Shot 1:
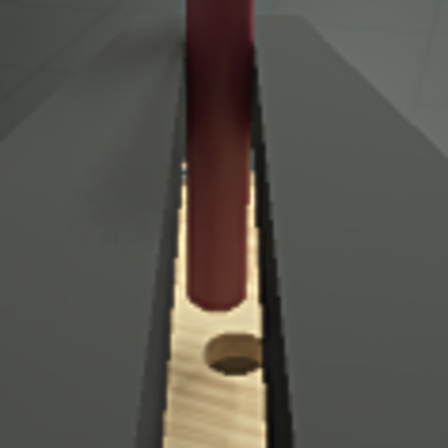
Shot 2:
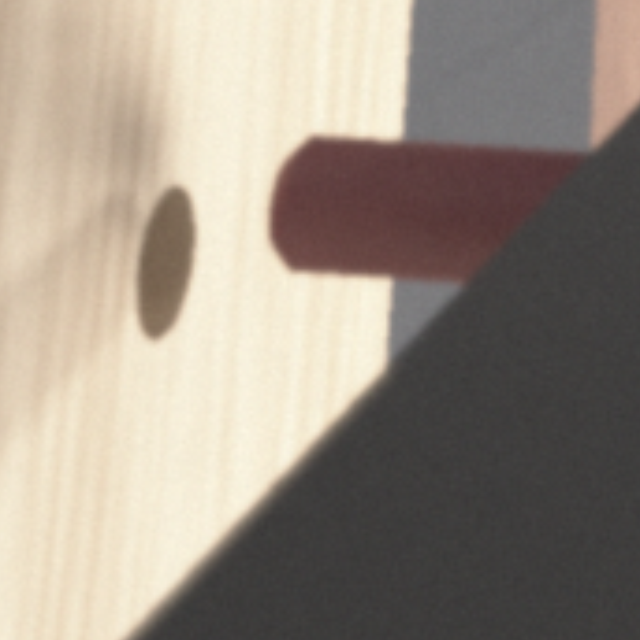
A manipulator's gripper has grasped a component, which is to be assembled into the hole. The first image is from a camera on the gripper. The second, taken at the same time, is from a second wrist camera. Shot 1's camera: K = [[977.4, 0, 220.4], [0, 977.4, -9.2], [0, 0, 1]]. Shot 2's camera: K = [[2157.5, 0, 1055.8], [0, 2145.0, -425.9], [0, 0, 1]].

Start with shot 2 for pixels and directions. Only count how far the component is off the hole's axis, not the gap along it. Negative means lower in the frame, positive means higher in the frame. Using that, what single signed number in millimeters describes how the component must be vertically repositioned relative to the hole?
-3.3 mm
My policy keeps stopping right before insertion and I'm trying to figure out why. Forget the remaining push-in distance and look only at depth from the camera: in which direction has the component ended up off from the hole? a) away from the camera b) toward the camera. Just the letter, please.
a
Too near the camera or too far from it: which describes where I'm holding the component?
Too far from it.
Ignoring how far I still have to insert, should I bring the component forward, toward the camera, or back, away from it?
I should bring it forward.
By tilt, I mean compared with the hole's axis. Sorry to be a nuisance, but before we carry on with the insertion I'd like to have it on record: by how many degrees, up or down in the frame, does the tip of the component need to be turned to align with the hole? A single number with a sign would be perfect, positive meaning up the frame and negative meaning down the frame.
-2°
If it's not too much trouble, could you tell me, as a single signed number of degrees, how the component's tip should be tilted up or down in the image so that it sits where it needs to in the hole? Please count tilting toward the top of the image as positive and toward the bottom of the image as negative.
-2°
